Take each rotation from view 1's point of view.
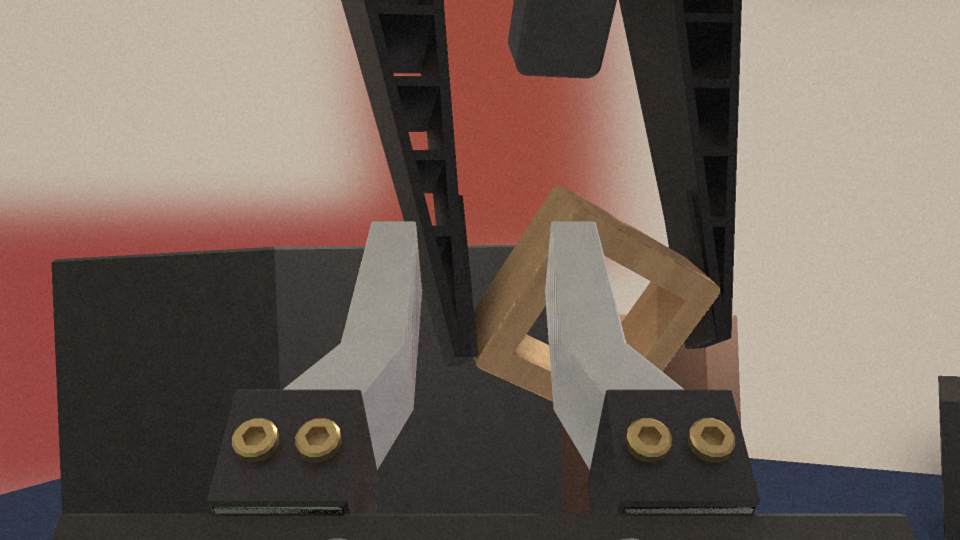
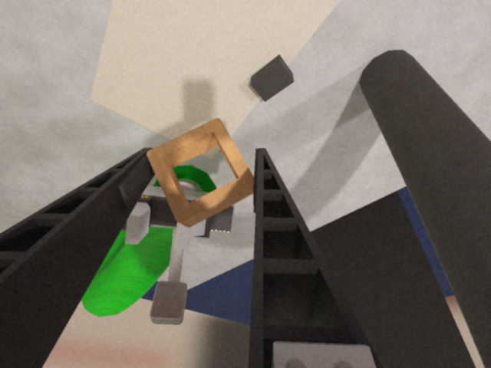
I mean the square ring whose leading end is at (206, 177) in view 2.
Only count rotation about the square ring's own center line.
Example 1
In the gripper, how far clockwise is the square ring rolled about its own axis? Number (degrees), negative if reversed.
30
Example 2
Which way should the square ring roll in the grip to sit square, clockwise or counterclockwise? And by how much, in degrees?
Counterclockwise, 30°
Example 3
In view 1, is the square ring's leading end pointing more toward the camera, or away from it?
Toward
